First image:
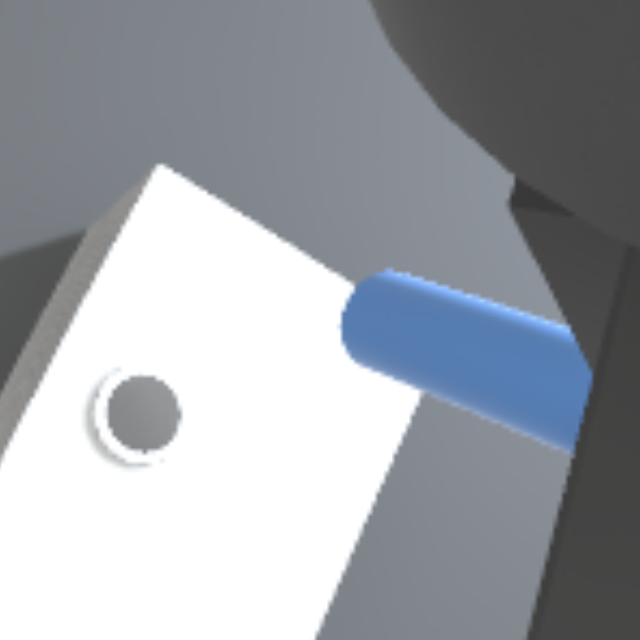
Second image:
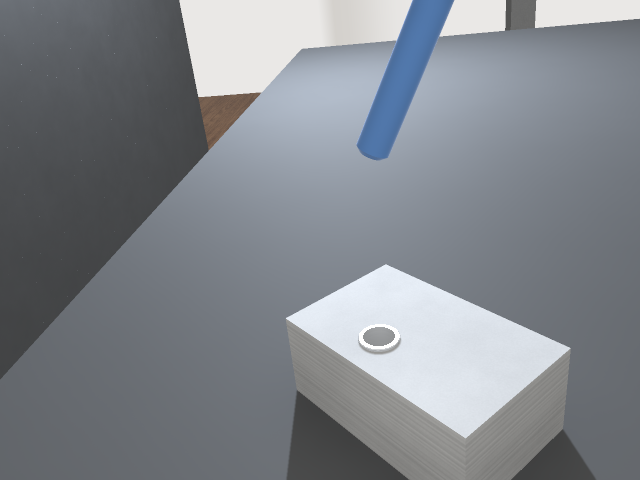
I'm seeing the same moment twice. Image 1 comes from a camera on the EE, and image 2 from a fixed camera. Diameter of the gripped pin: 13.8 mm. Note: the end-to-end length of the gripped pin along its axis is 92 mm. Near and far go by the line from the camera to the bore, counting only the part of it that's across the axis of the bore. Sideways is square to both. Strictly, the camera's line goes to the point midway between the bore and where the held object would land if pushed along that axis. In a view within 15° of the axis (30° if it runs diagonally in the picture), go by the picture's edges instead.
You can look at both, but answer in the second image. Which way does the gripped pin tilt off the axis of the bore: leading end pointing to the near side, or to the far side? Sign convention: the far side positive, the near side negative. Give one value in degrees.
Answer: 0

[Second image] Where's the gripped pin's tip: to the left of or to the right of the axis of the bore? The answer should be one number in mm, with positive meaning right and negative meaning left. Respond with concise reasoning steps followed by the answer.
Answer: Leading end at (370, 154), bore at (379, 336)
Gap along the axis ≈ 86.4 mm
Pushed straight in, it lands at (383, 332)
Its miss has a component of 4.9 px right
Scale that way ≈ 2.18 px/mm
Offset = 4.9 / 2.18 = 2.2 mm
=> +2.2

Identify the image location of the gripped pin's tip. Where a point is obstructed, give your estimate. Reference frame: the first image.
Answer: (375, 317)

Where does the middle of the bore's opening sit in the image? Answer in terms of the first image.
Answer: (143, 413)

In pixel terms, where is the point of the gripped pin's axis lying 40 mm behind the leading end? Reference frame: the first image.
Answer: (567, 389)

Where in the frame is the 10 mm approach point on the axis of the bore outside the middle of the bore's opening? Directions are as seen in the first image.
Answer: (162, 404)

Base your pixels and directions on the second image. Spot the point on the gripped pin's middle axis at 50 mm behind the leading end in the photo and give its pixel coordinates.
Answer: (420, 30)

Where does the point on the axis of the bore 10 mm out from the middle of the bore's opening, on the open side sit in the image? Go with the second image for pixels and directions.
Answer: (377, 318)

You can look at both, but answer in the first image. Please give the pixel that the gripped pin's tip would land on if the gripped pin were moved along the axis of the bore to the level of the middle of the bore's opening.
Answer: (159, 420)

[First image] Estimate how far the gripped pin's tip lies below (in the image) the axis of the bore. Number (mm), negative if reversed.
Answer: +2.5

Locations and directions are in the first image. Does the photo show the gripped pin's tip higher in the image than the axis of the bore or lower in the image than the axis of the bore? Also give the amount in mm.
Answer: Lower, 2.5 mm
